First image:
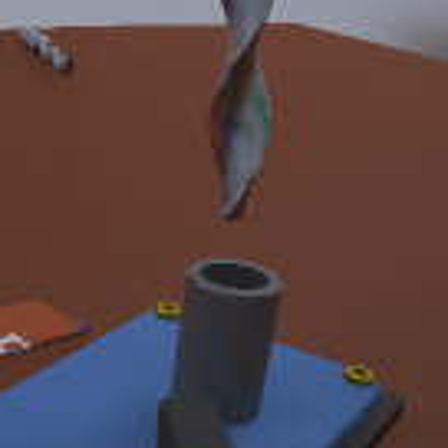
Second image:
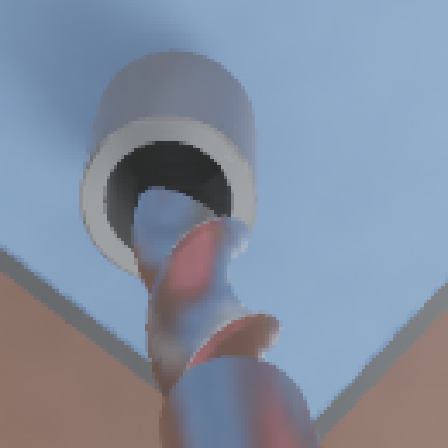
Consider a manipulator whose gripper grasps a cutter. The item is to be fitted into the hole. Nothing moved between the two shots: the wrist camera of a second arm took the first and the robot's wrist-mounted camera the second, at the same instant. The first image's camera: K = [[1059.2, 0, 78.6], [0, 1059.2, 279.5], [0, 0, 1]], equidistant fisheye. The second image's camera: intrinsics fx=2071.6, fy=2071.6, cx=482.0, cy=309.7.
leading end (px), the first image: (233, 214)
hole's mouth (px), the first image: (235, 275)
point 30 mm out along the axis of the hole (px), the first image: (258, 119)
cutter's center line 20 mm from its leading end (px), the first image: (240, 107)
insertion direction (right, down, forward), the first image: [-0.09, 0.92, 0.37]
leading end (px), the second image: (188, 225)
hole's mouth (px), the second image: (168, 201)
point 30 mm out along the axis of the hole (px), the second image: (157, 307)
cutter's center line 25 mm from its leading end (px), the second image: (206, 303)
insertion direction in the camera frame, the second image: [-0.11, -0.36, 0.93]
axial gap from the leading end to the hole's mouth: 11 mm
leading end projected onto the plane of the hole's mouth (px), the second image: (190, 189)
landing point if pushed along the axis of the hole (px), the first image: (225, 271)

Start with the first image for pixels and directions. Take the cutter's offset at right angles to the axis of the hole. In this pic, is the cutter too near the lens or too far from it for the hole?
Too far

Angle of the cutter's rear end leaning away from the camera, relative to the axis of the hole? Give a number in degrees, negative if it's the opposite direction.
3.8

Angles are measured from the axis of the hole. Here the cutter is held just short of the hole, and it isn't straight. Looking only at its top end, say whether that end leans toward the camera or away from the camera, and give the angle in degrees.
Away from the camera, 3.8°

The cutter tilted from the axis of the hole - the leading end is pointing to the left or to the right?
right

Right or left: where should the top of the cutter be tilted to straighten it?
right
